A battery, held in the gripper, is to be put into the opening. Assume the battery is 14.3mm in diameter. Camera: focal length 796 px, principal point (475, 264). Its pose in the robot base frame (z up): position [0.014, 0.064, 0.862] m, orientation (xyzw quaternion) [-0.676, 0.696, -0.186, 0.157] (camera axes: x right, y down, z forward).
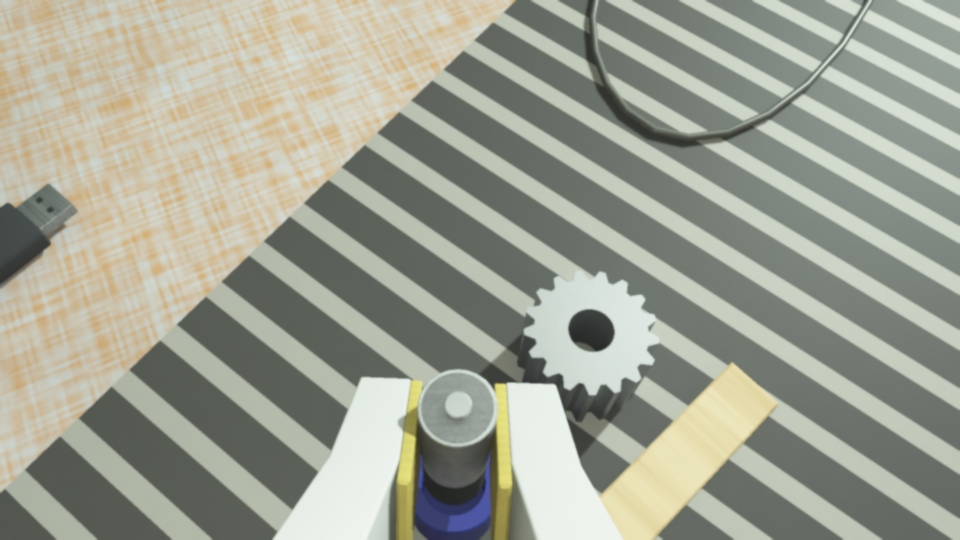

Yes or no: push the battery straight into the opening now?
Yes. It's lined up and straight, so guide it straight in.
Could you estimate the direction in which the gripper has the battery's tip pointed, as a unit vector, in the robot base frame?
[0.00, 0.01, -1.00]
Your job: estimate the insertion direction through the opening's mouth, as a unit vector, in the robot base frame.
[0.00, 0.00, -1.00]
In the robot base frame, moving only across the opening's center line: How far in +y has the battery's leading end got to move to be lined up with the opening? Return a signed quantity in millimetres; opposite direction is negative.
0.0
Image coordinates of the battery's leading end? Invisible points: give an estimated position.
(453, 474)
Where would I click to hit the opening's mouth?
(453, 482)
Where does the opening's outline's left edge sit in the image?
(421, 482)
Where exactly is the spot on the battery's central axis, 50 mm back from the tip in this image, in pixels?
(457, 406)
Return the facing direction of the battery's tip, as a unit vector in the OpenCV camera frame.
[-0.04, 0.47, 0.88]
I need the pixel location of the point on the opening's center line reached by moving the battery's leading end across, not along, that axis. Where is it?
(454, 475)
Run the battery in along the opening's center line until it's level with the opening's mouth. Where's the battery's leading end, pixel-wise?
(453, 481)
